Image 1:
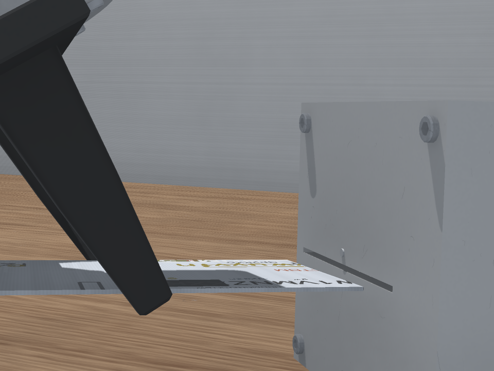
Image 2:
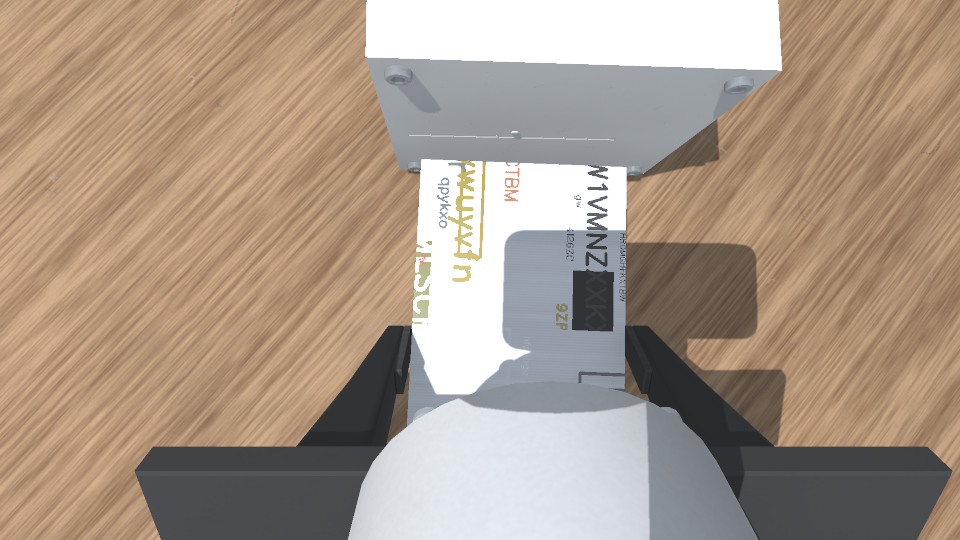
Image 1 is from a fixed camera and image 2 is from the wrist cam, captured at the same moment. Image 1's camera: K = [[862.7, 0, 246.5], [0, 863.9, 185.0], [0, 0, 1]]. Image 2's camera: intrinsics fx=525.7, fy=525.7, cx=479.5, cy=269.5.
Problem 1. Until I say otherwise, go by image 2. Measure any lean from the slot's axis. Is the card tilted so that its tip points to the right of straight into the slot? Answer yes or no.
yes

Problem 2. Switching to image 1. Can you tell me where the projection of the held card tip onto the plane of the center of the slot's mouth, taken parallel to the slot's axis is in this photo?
x=347, y=272

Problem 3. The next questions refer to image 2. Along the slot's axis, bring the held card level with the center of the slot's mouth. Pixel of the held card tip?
x=523, y=138

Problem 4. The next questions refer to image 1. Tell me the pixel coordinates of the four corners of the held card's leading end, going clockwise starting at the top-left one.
x=289, y=260, x=361, y=285, x=361, y=290, x=289, y=263

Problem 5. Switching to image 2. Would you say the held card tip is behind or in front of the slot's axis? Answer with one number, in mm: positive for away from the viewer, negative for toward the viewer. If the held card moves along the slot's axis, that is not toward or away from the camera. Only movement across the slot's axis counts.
1.2

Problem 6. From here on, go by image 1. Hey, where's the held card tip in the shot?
x=320, y=273

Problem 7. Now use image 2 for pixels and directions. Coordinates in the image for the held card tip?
x=523, y=163

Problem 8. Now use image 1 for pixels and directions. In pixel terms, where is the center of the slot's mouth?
x=342, y=267

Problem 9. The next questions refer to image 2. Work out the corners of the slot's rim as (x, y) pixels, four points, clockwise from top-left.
x=411, y=133, x=612, y=138, x=610, y=140, x=412, y=135

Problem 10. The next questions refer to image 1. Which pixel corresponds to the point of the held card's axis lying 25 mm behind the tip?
x=218, y=274

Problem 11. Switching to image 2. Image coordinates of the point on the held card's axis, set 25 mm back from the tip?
x=520, y=256

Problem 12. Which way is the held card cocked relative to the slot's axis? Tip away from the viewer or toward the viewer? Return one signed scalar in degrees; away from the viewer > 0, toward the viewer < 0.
1.2

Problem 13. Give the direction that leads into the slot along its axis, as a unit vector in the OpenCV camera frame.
[0.00, -1.00, 0.10]

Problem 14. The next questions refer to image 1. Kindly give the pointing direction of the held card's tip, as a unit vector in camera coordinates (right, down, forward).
[0.97, 0.02, 0.25]

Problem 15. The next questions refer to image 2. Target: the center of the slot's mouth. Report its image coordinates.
x=513, y=137

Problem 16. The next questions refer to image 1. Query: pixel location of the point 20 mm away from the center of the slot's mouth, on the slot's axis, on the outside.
x=264, y=269

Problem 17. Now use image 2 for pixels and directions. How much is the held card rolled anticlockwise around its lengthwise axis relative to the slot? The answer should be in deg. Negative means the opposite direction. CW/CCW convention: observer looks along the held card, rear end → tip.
3.7

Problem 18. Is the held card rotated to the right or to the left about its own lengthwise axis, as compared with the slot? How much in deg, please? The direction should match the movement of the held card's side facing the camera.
3.7° left

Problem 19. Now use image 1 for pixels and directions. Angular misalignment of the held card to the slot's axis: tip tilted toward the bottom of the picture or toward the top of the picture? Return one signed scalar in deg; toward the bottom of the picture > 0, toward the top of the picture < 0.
1.3

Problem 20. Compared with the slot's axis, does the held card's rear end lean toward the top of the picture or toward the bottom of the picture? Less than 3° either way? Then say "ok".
ok

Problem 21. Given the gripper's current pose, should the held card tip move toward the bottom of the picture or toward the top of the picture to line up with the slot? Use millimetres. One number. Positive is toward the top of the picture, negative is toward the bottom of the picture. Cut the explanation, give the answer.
1.3

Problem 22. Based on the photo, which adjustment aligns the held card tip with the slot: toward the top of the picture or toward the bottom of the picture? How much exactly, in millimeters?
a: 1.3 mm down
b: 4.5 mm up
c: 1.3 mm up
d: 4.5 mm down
c

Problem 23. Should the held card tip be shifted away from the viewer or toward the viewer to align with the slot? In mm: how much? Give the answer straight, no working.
2.7 mm away
